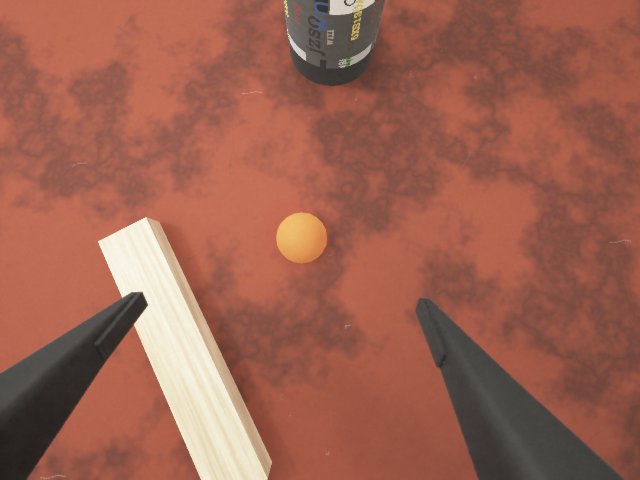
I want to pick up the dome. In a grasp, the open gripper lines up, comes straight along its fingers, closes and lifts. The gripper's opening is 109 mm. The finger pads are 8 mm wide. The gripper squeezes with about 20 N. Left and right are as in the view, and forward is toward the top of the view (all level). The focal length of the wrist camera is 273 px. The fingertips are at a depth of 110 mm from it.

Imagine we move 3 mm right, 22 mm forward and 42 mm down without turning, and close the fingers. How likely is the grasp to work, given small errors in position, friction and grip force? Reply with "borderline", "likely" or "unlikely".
unlikely

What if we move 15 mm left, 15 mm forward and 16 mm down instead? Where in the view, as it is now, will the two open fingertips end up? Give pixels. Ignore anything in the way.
(139, 263) and (371, 268)

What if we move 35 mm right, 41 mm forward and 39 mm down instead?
(258, 220) and (451, 224)
